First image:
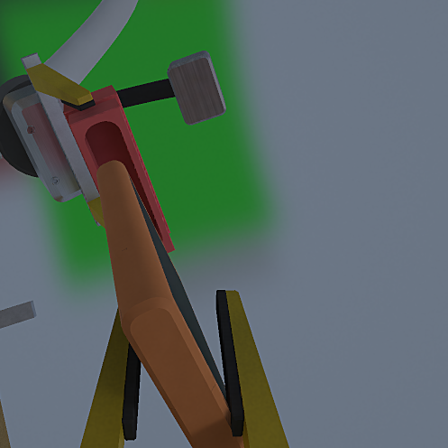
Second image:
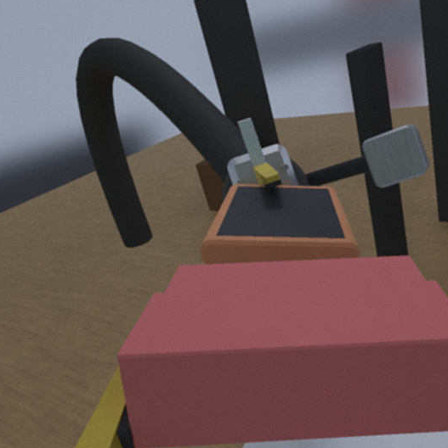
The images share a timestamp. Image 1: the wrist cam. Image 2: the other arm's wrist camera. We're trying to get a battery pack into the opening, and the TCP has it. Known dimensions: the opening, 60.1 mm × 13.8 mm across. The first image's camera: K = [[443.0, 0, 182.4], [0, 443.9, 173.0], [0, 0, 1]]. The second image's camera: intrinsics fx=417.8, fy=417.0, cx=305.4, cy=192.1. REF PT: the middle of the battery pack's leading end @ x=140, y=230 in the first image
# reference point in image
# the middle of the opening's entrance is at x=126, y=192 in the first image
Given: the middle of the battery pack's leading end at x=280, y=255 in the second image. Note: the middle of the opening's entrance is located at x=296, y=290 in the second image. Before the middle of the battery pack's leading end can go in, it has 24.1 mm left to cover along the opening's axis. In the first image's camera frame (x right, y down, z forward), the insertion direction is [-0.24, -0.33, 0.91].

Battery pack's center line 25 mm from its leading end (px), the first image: x=153, y=267
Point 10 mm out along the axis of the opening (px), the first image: x=129, y=202
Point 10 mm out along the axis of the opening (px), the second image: x=295, y=274
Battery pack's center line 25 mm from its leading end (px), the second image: x=281, y=229
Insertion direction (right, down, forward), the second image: [0.04, 0.28, -0.96]
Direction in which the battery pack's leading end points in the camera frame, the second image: [0.04, 0.27, -0.96]
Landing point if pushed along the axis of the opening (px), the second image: x=279, y=290
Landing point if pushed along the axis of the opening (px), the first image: x=131, y=203
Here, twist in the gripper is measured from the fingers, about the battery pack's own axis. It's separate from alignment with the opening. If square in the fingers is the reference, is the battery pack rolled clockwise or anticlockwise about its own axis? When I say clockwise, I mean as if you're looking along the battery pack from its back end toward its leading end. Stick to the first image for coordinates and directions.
Anticlockwise
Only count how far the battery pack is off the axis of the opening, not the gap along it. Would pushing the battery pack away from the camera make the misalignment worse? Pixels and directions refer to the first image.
Yes
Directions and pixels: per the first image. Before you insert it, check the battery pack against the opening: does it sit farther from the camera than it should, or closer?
Farther
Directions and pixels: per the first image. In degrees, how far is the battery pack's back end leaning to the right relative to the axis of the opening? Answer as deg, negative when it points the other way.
0
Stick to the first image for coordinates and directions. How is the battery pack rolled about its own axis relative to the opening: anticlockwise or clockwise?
Anticlockwise
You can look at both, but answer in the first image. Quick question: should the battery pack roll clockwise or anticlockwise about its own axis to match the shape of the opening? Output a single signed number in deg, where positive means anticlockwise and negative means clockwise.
-4
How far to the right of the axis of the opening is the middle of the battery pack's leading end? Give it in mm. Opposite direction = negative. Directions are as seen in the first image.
0.5
